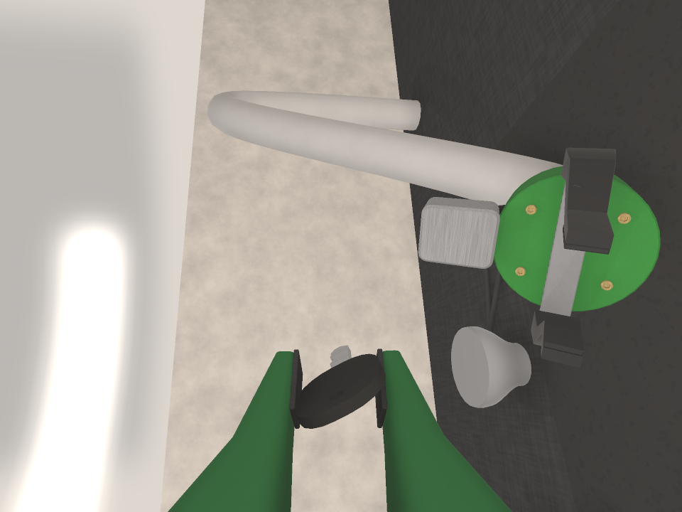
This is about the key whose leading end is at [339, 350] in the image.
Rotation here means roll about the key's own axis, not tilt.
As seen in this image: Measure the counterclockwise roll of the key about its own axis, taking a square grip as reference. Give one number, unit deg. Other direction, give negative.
28
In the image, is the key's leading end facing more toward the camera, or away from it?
away
